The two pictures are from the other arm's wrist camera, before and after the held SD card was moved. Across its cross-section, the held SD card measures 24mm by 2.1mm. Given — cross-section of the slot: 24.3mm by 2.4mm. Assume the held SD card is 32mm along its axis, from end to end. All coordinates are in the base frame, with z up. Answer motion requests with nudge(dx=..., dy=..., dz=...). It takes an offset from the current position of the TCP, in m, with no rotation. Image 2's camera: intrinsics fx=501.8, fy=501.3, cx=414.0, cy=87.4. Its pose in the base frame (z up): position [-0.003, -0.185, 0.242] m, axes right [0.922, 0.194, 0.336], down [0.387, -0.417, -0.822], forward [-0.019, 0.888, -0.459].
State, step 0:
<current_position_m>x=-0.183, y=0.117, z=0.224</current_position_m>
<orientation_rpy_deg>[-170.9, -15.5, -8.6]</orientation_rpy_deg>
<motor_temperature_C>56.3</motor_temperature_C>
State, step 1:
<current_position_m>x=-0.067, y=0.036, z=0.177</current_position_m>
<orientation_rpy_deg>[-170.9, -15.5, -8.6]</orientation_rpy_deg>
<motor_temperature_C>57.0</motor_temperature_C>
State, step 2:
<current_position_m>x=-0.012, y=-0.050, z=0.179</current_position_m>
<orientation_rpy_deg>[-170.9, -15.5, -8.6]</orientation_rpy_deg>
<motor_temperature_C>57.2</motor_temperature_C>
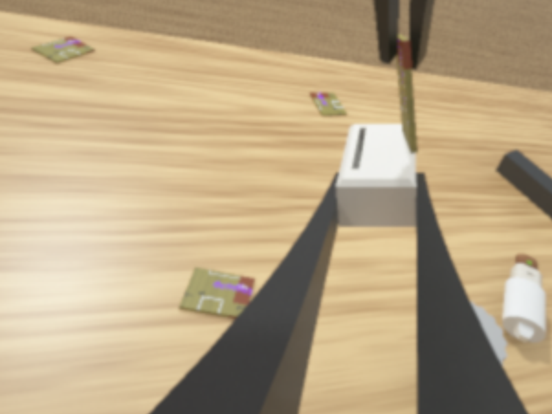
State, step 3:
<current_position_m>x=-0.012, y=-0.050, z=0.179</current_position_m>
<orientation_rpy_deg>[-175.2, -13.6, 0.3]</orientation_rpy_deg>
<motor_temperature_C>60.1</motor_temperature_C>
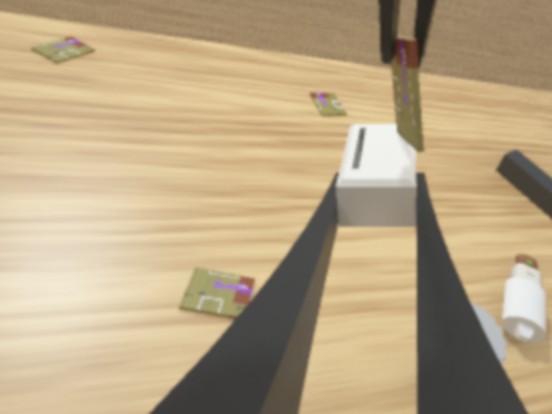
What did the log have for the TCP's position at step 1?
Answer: x=-0.067, y=0.036, z=0.177

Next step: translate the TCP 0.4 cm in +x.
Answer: nudge(dx=0.004, dy=0.000, dz=0.000)
